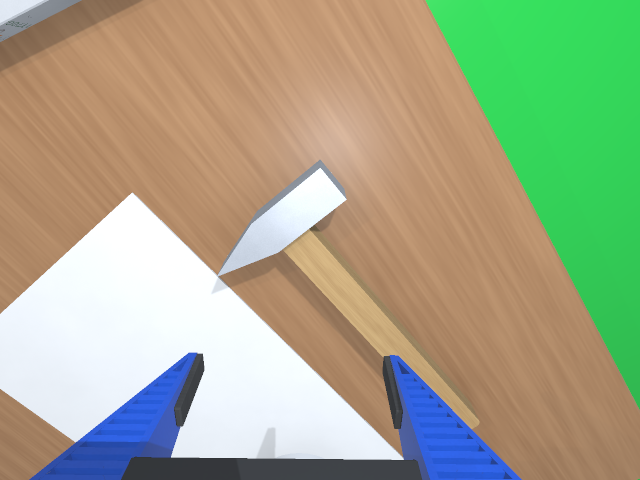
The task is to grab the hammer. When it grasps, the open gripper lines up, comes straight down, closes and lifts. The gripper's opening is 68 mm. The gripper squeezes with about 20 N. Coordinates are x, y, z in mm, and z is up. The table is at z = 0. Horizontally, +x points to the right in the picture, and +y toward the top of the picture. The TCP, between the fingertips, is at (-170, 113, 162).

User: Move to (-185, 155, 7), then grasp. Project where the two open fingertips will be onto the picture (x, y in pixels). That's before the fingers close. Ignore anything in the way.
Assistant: (234, 164) and (332, 166)

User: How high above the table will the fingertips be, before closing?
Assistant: 7 mm

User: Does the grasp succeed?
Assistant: No

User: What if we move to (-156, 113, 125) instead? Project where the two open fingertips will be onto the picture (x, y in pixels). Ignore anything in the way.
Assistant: (254, 310) and (401, 312)

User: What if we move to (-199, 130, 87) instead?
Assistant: (182, 244) and (310, 246)
